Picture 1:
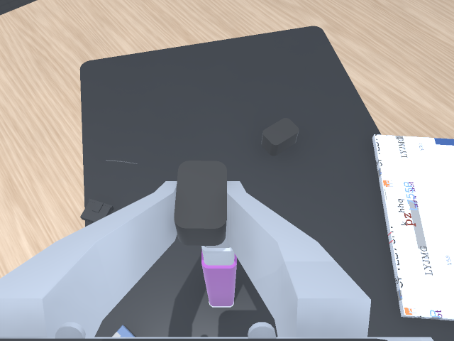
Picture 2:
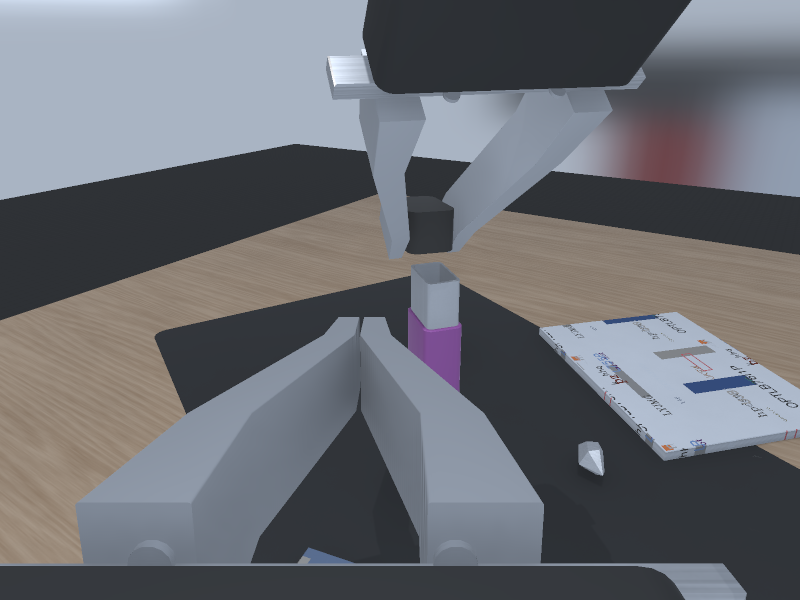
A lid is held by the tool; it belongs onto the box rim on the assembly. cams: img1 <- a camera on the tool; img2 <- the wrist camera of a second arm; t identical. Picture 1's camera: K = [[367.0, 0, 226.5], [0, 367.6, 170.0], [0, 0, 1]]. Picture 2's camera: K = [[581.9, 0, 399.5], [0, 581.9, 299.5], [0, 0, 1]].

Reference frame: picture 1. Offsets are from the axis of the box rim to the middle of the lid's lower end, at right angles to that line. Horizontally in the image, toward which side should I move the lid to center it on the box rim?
The right.
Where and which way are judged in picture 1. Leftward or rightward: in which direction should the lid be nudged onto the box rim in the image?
Rightward
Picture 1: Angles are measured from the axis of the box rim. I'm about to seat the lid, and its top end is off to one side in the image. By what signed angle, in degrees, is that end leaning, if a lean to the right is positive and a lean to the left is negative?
2°
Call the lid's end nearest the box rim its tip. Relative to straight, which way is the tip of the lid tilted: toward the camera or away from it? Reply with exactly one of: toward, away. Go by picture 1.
toward
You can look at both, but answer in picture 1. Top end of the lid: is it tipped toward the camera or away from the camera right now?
away
